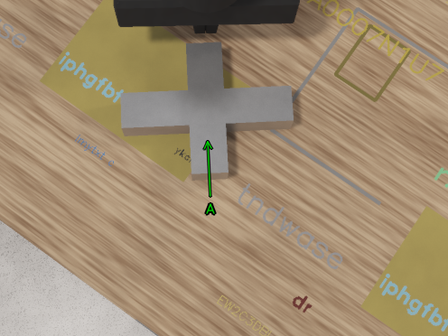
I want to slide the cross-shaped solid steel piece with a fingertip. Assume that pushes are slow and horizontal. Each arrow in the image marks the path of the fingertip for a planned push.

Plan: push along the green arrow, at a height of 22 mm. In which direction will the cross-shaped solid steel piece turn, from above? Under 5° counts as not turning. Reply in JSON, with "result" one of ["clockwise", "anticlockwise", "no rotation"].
{"result": "no rotation"}
